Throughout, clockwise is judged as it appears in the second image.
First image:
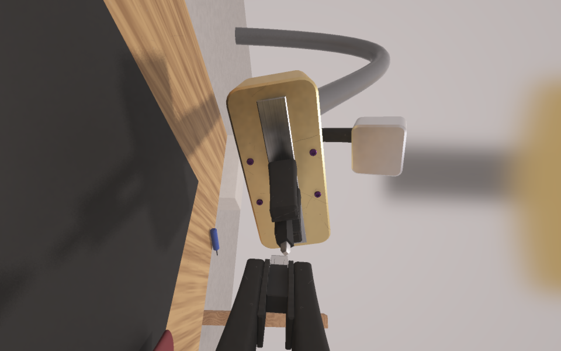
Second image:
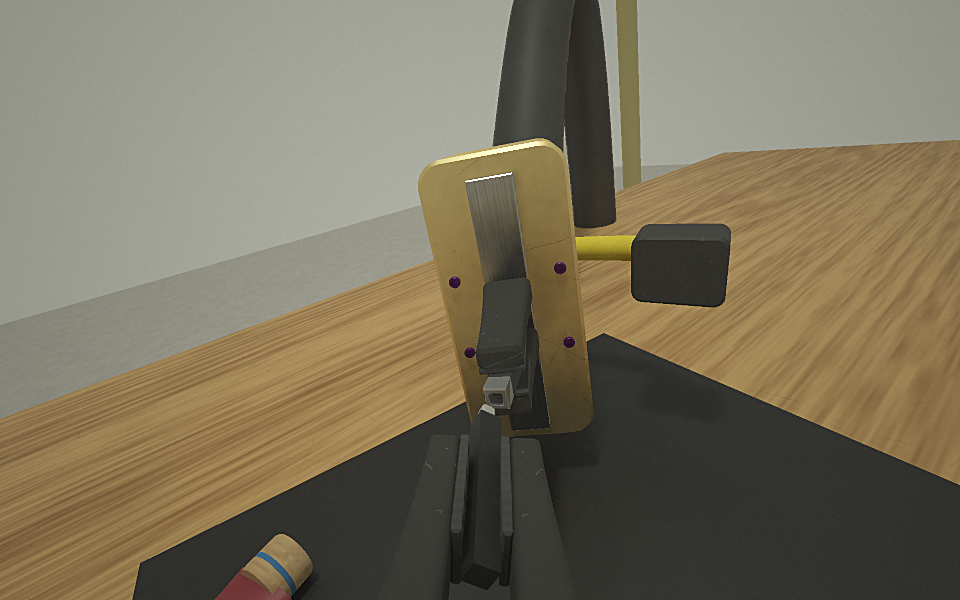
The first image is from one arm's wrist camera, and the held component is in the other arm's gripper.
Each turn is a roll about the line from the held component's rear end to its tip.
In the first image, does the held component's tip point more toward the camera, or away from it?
Toward

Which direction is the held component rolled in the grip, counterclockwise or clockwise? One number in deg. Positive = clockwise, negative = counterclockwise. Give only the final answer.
+26

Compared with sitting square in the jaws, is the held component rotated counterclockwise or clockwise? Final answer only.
Clockwise

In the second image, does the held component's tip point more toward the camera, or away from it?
Away
